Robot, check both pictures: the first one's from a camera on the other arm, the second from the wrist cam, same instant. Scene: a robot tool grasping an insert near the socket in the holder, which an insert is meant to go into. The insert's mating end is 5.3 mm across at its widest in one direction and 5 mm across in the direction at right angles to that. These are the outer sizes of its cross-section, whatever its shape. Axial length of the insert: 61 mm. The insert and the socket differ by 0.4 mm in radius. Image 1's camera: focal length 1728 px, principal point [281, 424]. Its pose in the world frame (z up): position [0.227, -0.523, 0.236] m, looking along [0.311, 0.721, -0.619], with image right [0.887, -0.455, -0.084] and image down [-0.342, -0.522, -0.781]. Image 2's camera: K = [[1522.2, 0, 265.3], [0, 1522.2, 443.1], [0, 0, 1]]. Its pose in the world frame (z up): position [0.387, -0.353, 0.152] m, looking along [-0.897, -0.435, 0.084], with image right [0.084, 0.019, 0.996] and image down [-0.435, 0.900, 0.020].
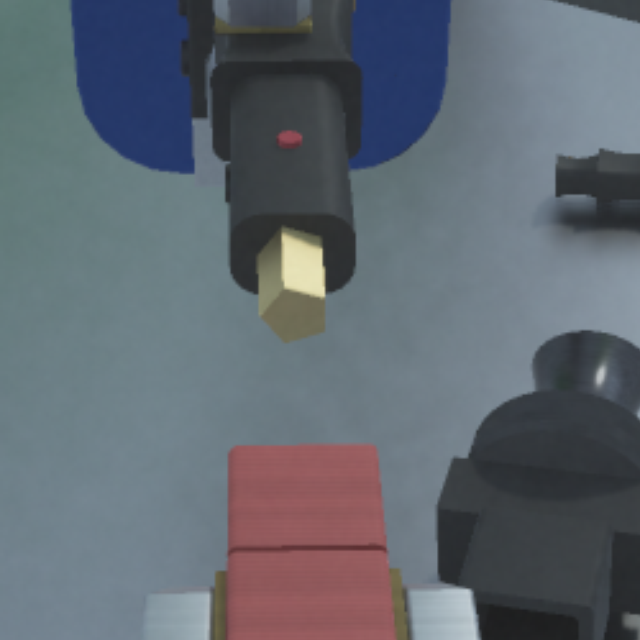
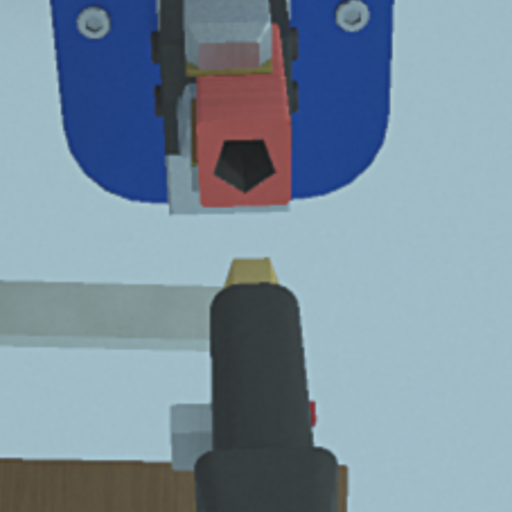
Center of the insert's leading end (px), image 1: [295, 316]
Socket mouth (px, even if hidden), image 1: [302, 500]
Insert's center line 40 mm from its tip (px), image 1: [285, 77]
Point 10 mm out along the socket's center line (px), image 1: [299, 408]
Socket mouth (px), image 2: [244, 164]
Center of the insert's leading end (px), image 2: [251, 278]
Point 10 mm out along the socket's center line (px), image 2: [247, 214]
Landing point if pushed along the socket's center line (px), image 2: [244, 164]
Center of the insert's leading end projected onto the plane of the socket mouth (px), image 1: [302, 500]
